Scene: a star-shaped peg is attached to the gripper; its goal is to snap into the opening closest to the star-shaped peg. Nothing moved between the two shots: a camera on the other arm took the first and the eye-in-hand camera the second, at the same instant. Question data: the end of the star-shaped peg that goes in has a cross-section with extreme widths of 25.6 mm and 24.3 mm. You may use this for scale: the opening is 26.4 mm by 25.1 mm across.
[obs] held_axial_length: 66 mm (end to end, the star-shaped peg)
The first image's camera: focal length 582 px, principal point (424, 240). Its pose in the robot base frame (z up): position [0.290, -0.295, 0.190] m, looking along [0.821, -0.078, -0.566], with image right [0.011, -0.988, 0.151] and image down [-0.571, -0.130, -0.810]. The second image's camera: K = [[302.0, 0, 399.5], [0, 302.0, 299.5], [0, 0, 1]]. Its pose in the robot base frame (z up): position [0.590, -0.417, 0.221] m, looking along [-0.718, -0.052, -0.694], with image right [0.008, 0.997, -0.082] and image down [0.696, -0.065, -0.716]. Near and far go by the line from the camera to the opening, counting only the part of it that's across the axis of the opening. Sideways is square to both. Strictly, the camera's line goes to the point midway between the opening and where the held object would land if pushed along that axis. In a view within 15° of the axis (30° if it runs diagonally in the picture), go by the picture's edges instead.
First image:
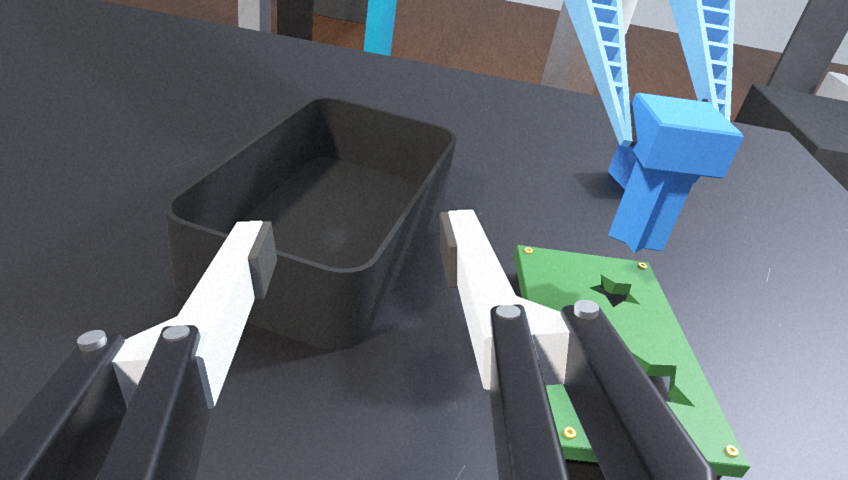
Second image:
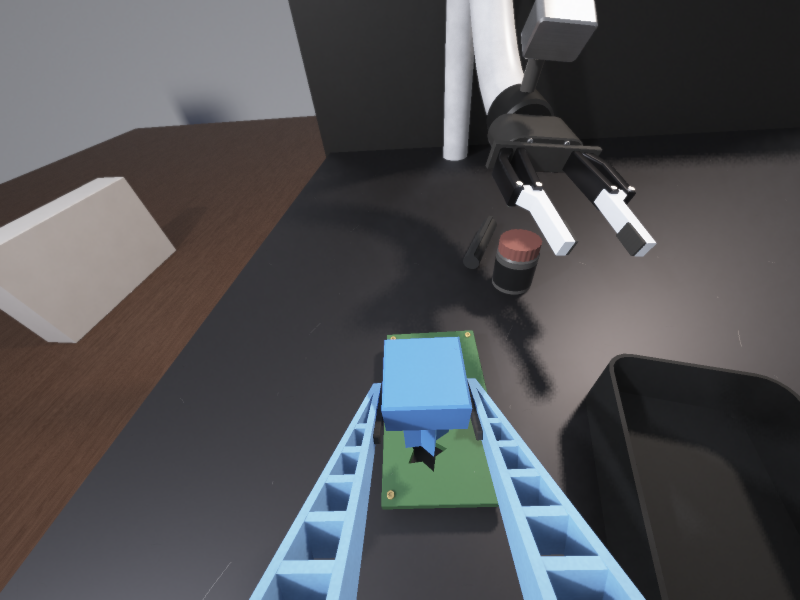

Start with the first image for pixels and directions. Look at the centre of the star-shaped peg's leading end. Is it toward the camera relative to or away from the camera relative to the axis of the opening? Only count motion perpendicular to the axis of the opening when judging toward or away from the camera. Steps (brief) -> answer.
The first image: tip at (634, 240), opening at (614, 291)
The second image: tip at (424, 433), opening at (425, 449)
Let g be the gap along the axis, d the offset away from the first image's camera, and s the offset to the right in the first image
s ≈ -1.2 mm
In the first image it looks 26.0 mm out along the axis: 0.83 g + 0.56 d = 26.0
In the second image it looks 8.0 mm out along the axis: 0.33 g - 0.83 d + 0.44 s = 8.0
Solving: g = 30.2 mm, d = 1.7 mm
Answer: Away
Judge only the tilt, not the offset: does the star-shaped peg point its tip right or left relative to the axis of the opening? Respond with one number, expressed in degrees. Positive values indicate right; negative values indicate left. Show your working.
Tip at (634, 240)
50 mm back along its center line: (673, 146)
If it were straight, that would be at (675, 146)
The difference has a component of 2.3 px left
At about 2.45 px/mm, that's 2.3 / 2.45 = 0.9 mm
Its tail end leans asin(0.9 / 50) = 1° that way, so its tip points right
Answer: 1
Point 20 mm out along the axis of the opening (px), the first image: (628, 260)
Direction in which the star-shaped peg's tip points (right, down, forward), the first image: [-0.13, 0.81, 0.57]
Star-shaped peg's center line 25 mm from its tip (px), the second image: (424, 413)
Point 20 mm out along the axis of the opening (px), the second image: (424, 436)
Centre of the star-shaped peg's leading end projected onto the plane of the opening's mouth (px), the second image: (425, 452)
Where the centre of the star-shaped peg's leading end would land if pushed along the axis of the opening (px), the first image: (613, 288)
